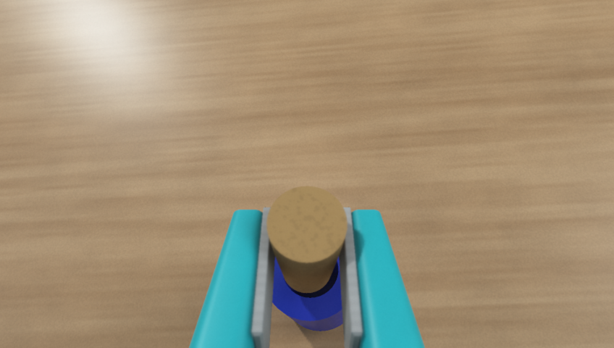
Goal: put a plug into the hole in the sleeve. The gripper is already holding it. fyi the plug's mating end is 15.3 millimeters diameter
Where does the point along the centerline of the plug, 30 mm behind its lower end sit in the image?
[306, 232]

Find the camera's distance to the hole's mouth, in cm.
12.7 cm

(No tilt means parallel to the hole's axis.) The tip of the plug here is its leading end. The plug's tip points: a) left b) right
a

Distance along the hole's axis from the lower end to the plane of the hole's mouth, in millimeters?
Can't tell exactly from nearly end-on: about 0 to 11 mm. A side view would settle it.

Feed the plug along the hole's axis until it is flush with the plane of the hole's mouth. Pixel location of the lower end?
[308, 270]

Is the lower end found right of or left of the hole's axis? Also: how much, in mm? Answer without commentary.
left, 0.6 mm

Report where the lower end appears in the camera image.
[306, 267]

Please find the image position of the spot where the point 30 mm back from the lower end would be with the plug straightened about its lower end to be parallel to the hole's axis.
[293, 239]

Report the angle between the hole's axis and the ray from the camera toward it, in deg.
12°

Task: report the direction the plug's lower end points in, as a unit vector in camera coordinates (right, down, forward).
[0.00, 0.44, 0.90]

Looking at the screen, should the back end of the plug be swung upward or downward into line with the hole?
downward

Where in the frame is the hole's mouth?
[310, 268]

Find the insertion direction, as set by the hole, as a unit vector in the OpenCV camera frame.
[0.10, 0.40, 0.91]

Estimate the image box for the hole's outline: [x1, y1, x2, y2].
[282, 241, 338, 297]

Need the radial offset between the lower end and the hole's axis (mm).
0.8 mm
